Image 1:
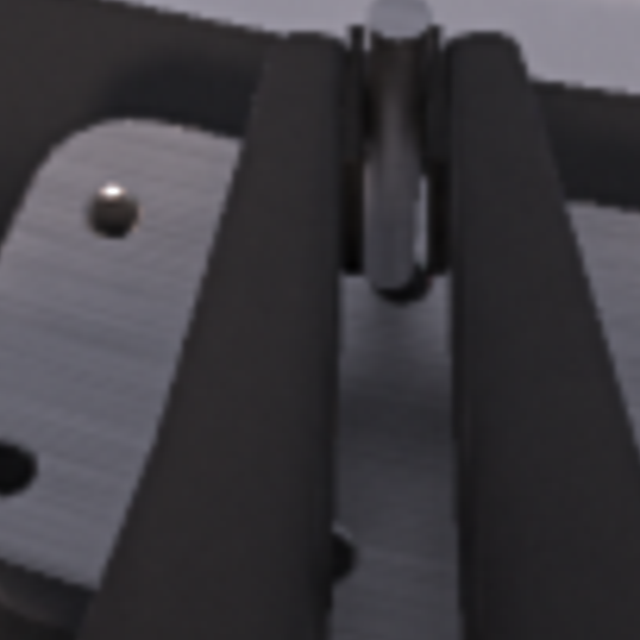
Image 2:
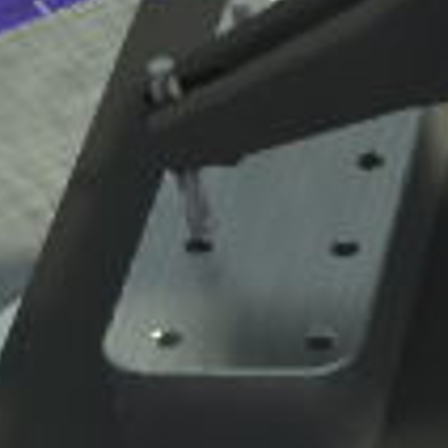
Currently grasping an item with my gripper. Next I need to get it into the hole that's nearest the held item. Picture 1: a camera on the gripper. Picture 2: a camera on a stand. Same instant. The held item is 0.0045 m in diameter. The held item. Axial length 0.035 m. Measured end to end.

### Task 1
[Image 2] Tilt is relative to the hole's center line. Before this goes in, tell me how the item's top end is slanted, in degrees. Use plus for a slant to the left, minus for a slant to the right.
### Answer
+2°
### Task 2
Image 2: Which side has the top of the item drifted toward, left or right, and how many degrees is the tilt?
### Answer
Left, 2°
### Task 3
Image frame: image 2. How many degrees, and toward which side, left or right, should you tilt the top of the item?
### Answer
2 degrees, right
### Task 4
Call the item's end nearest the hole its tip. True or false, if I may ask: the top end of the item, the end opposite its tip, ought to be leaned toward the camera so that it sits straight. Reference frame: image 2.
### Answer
True
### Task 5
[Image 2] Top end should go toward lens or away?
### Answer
toward
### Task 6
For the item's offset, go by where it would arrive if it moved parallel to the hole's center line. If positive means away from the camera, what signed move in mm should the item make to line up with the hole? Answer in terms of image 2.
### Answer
+1.4 mm
